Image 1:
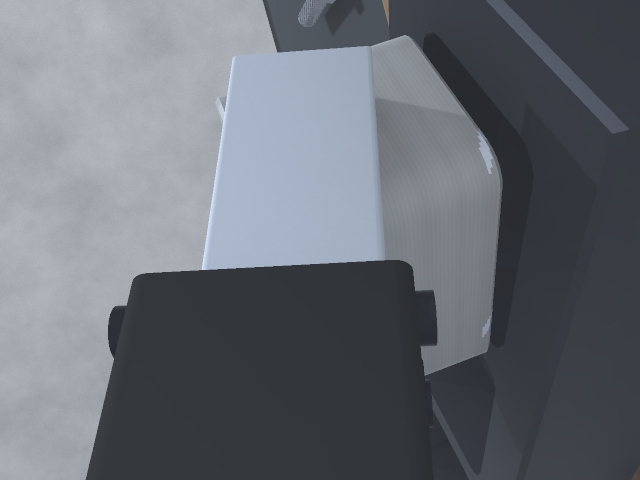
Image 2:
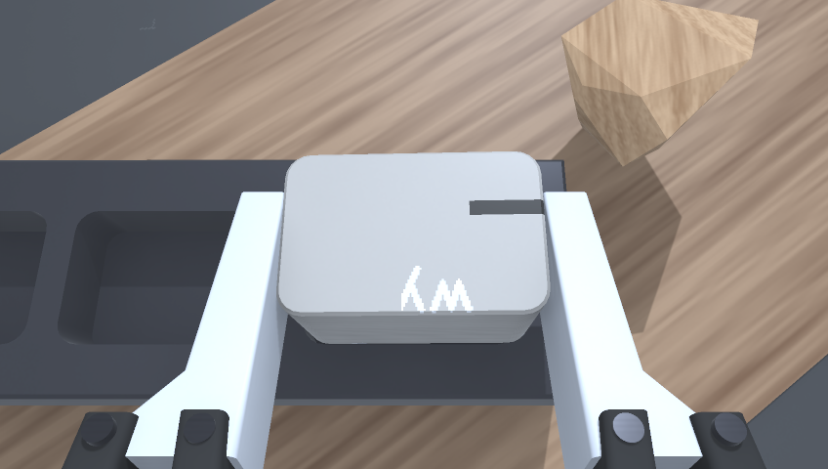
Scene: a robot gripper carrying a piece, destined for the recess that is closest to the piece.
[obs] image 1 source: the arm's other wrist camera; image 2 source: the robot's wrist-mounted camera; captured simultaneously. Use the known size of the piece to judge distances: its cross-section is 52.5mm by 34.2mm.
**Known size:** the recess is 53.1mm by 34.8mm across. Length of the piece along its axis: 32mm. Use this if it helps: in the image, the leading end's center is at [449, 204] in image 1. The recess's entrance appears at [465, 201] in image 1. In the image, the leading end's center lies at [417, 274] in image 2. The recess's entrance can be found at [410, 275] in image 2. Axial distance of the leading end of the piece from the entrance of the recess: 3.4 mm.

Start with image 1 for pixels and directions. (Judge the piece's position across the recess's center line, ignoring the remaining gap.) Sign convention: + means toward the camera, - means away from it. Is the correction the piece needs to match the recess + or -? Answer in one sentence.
The correction is -.
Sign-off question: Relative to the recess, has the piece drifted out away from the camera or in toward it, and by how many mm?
In toward the camera, 1.8 mm
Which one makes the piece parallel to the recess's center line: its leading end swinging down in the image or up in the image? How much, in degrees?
0 degrees
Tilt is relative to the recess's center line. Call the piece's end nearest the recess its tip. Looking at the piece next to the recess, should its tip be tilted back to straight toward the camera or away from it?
Its tip should be tilted back away from the camera.
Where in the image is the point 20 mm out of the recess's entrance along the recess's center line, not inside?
[358, 239]
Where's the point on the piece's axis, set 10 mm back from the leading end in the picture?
[395, 223]
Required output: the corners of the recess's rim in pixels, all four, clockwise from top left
[423, 18], [538, 156], [501, 360], [420, 229]
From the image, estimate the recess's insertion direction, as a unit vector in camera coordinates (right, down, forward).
[0.93, -0.33, 0.16]
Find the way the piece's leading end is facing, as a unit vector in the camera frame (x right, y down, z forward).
[0.94, -0.33, 0.11]
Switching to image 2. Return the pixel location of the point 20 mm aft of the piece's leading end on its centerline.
[414, 248]
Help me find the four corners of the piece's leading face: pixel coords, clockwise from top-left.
[318, 214], [517, 211], [526, 340], [311, 341]
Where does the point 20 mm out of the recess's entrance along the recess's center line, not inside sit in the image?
[410, 252]
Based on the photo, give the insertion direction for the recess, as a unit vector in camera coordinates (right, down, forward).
[0.00, 0.32, 0.95]
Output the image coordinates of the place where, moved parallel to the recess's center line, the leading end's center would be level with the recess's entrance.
[417, 277]
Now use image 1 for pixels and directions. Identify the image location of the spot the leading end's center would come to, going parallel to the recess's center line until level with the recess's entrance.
[467, 197]
